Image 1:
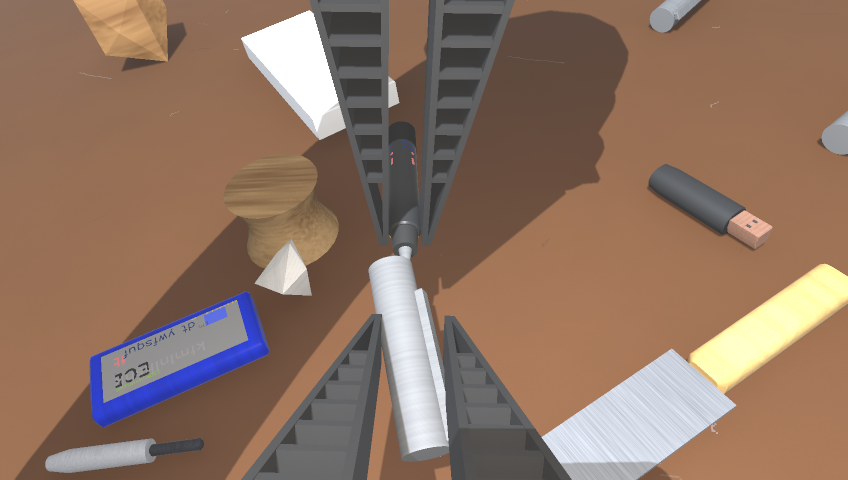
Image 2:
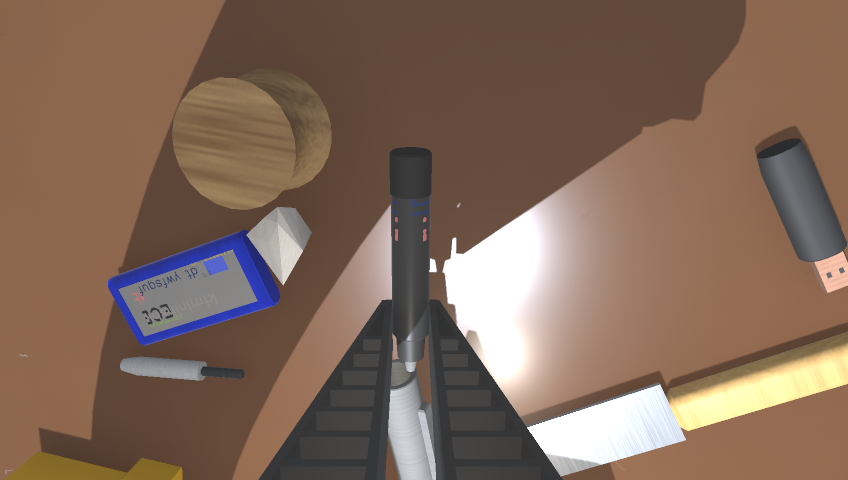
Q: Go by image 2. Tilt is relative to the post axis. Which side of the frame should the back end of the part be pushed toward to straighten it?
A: Left
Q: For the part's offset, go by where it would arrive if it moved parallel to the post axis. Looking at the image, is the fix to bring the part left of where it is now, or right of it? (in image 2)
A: The fix is to bring it right.
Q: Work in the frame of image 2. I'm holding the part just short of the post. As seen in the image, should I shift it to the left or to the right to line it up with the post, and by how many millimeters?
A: To the right, 4.9 mm
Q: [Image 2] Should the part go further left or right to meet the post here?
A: right
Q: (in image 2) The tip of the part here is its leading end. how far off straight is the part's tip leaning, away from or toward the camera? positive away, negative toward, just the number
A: -10°
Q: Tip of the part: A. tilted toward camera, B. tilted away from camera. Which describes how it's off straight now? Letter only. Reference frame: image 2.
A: A
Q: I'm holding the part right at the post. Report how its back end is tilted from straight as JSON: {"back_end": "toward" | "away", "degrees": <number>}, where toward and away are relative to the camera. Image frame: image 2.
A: {"back_end": "away", "degrees": 10}
